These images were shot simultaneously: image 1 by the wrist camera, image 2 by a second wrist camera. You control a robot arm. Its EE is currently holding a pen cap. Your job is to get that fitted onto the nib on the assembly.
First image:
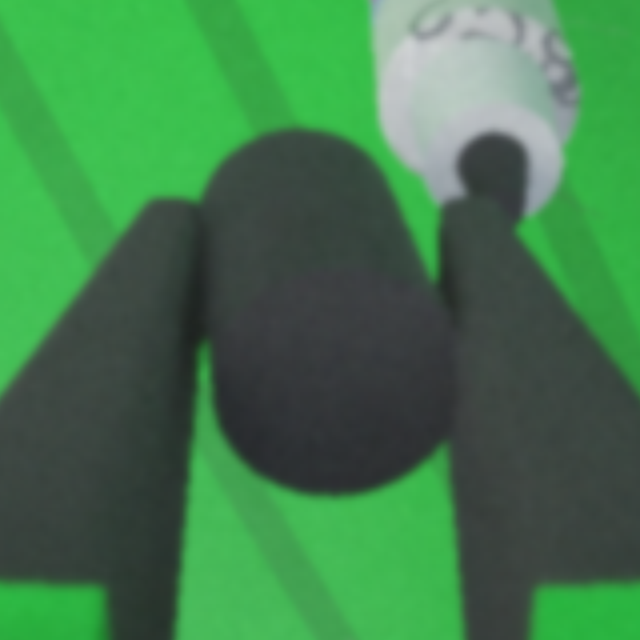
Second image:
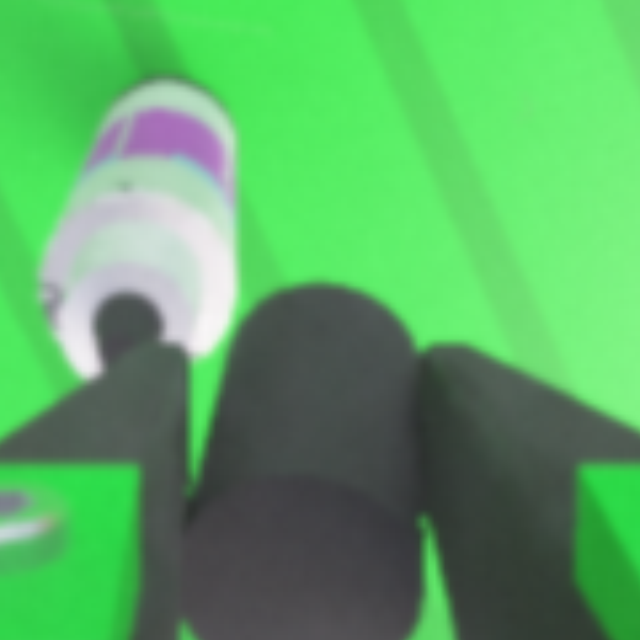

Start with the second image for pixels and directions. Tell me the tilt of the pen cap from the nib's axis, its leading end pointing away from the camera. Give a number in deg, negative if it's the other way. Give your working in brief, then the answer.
If it were straight, the pen cap would be seen about 18° from end-on
It's seen about 26° from end-on
Its rear end leans 26 - 18 = 8° farther from the camera, so its leading end points closer to the camera
Answer: -8

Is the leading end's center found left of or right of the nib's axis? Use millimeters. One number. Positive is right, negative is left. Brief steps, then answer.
Leading end at (323, 371), nib at (121, 357)
Gap along the axis ≈ 2.5 mm
Pushed straight on, it lands at (321, 361)
Its miss has a component of 200.6 px right
Scale that way ≈ 12.73 px/mm
Offset = 200.6 / 12.73 = 15.8 mm
Answer: 15.8

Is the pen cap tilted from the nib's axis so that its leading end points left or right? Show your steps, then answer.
Leading end at (323, 371)
20 mm back along its center line: (307, 504)
If it were straight, that would be at (337, 466)
The difference has a component of 27.9 px left
At about 15.18 px/mm, that's 27.9 / 15.18 = 1.8 mm
Its rear end leans asin(1.8 / 20) = 5° that way, so its leading end points right
Answer: Right
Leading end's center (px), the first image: (296, 223)
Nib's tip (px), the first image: (502, 211)
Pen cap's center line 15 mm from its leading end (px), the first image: (315, 296)
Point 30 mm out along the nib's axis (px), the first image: (547, 428)
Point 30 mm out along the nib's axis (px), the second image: (87, 506)
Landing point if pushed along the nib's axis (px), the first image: (297, 208)
